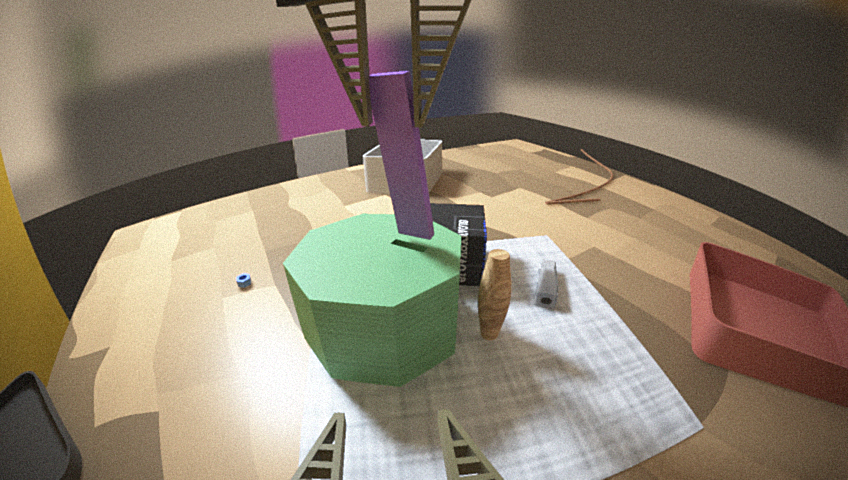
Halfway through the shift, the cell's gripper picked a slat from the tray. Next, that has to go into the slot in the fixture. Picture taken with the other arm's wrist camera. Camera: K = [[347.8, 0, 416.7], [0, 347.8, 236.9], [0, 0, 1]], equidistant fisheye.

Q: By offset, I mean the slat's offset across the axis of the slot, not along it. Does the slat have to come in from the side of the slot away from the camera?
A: Yes
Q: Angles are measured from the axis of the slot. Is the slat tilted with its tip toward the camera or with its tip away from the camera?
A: It's tilted 7° with its tip away from the camera.
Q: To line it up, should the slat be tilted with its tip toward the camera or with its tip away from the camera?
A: Tilt it 7° with its tip toward the camera.
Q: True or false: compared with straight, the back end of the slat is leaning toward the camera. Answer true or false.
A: true
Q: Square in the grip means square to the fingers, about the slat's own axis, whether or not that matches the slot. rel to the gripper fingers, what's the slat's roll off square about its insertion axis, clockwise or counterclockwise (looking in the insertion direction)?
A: clockwise
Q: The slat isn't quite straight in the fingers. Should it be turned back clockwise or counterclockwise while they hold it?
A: It should be turned back counterclockwise, 18 degrees.
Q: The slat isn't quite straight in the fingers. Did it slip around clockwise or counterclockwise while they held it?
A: It slipped around clockwise, 18 degrees.
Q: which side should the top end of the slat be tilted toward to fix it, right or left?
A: right
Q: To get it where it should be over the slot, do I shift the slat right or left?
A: left
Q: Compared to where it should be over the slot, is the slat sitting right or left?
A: right
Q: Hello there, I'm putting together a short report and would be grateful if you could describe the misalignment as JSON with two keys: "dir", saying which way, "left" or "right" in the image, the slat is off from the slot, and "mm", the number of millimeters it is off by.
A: {"dir": "right", "mm": 4.9}
